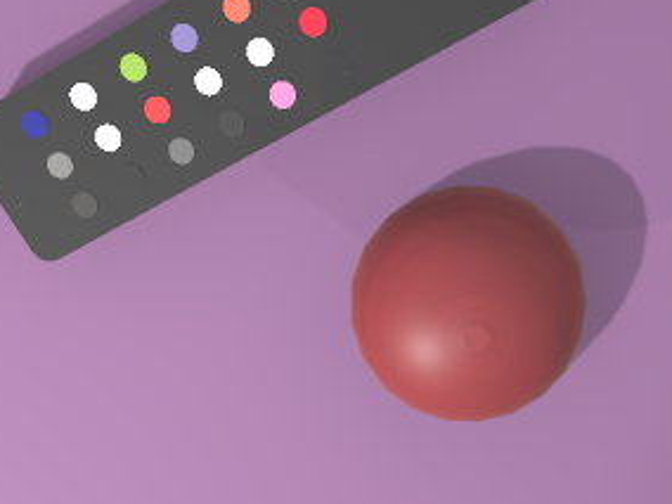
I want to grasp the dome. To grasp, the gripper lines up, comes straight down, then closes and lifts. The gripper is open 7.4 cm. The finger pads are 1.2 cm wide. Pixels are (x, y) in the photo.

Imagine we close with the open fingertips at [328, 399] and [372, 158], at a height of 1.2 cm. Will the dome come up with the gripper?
No.
